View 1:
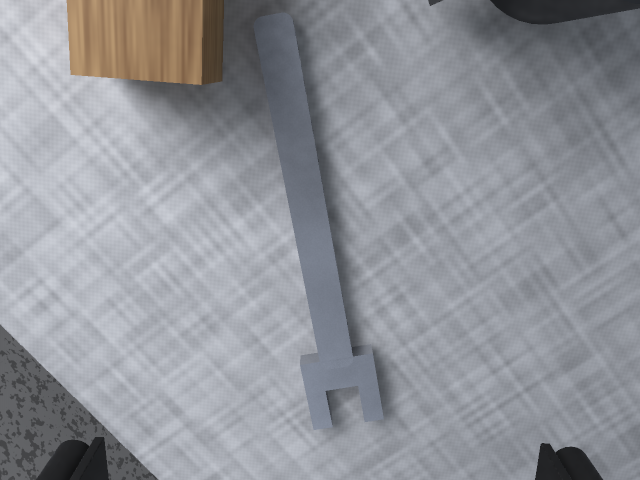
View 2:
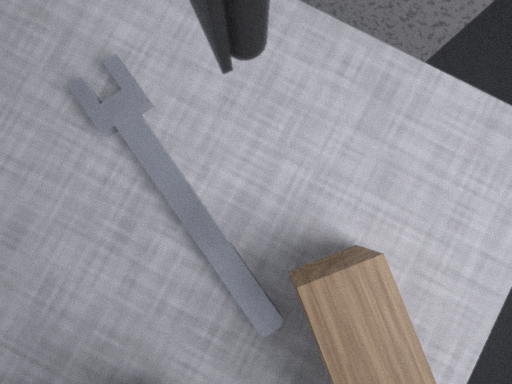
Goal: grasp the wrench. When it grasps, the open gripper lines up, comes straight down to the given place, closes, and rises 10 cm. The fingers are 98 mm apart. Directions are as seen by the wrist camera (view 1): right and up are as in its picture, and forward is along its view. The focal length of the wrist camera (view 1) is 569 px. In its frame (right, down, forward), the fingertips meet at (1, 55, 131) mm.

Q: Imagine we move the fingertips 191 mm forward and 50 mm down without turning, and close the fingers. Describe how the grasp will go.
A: It swings in the fingers, since they grip too far from its center of mass.

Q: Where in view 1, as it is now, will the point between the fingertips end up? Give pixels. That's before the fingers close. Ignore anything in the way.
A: (320, 425)

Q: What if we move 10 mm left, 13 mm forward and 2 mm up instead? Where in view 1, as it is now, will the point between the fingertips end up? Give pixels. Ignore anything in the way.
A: (284, 449)

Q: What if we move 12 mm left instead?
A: (270, 477)
